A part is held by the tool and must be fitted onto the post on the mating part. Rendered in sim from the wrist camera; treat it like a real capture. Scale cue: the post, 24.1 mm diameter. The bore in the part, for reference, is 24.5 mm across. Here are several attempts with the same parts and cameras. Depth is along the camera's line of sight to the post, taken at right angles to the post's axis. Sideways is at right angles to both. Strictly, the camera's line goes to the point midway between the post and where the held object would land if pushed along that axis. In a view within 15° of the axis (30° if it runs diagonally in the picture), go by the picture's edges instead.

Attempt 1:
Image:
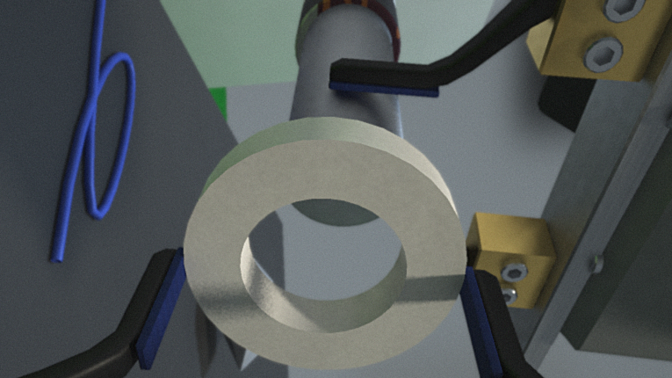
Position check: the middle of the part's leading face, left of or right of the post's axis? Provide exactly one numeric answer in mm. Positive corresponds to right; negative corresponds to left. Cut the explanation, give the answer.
-2.6
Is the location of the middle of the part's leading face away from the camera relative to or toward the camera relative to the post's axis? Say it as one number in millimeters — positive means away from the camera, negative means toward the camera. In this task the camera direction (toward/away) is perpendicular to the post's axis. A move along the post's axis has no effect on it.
-1.9

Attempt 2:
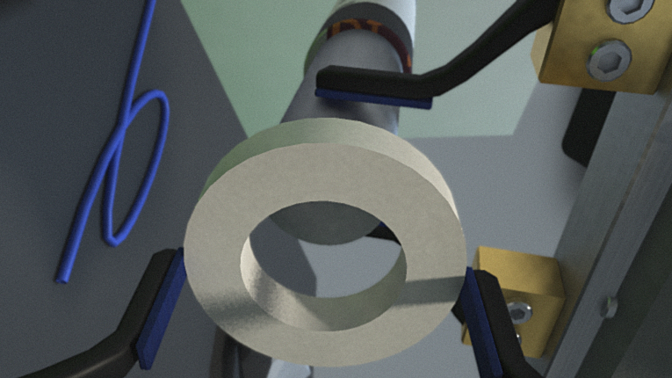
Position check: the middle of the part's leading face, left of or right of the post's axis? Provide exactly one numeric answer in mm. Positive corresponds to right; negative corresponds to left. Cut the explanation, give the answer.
2.7
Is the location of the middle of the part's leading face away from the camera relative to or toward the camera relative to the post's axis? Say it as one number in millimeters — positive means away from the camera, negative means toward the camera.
1.8

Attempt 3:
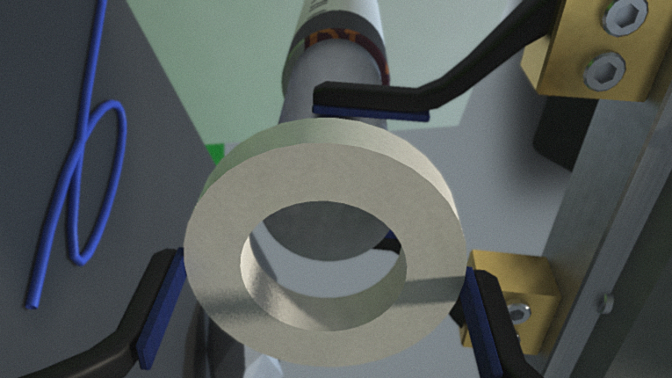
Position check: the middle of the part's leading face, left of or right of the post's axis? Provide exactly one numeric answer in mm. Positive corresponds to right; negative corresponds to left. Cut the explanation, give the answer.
0.0
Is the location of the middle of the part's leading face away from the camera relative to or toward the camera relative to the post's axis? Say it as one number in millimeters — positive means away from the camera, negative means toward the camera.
0.0

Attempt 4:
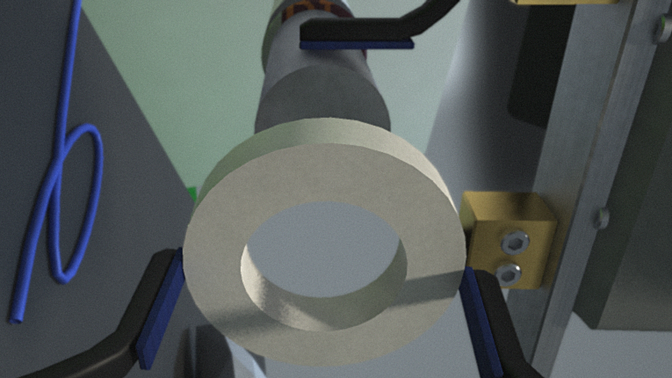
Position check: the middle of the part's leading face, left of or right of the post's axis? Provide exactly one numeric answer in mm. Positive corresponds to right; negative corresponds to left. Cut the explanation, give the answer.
-1.5
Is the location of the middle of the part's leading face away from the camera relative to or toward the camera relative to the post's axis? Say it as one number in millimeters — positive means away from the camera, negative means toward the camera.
11.1

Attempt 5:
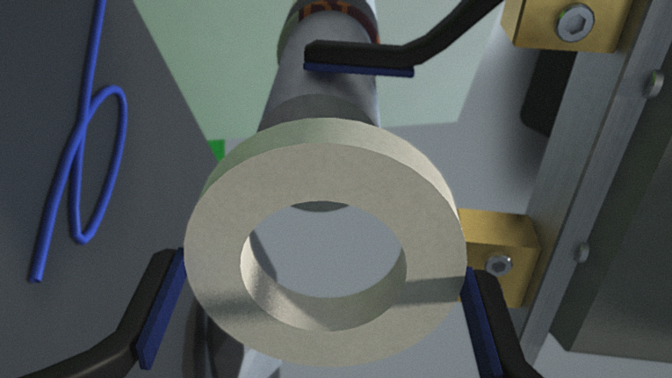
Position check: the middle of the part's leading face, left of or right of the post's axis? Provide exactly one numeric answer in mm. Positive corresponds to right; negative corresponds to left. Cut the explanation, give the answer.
2.5
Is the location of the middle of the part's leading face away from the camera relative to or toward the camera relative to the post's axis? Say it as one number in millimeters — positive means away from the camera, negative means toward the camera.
4.2

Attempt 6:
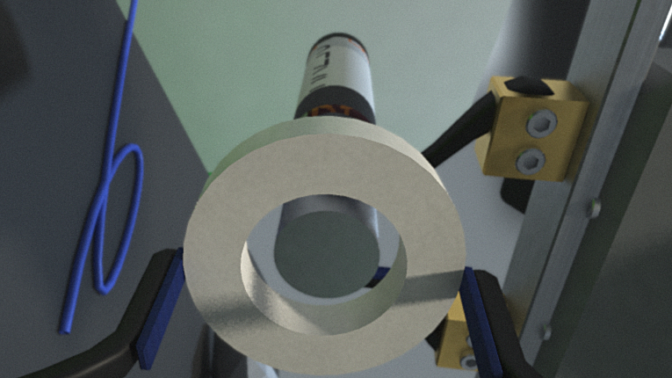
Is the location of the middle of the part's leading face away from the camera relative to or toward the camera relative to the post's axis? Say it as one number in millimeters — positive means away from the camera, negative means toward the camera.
-22.1

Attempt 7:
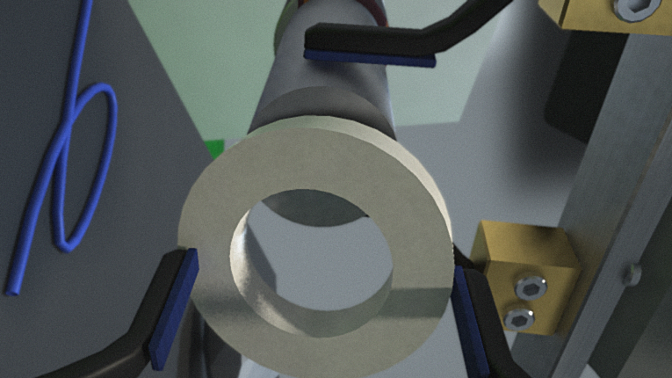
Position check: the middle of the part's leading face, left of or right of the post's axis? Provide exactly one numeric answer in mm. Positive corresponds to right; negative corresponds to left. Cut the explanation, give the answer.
1.0
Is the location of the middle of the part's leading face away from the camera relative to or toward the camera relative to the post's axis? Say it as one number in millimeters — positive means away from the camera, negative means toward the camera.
12.1

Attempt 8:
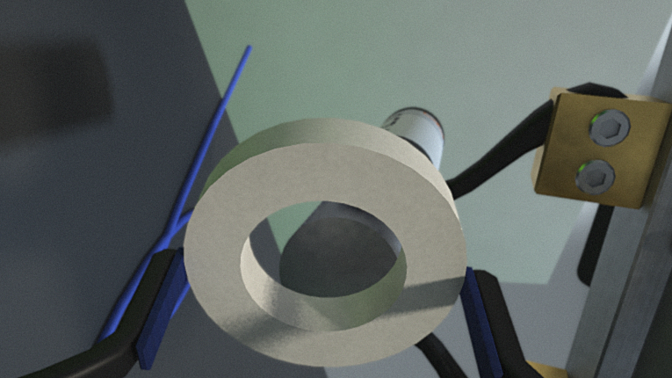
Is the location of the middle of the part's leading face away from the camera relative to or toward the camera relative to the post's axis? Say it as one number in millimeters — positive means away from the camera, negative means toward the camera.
-11.5
